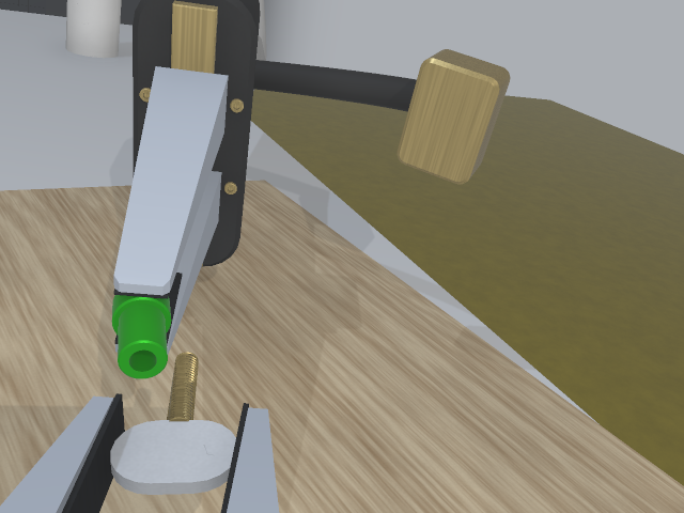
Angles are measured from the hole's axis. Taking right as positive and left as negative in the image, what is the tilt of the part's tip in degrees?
7.8°
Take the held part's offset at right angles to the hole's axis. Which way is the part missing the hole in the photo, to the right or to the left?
It's missing it to the right.
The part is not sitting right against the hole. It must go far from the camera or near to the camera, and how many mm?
Far from the camera, by 6.2 mm.
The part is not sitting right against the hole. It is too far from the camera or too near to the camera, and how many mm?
Too near to the camera, by 6.2 mm.
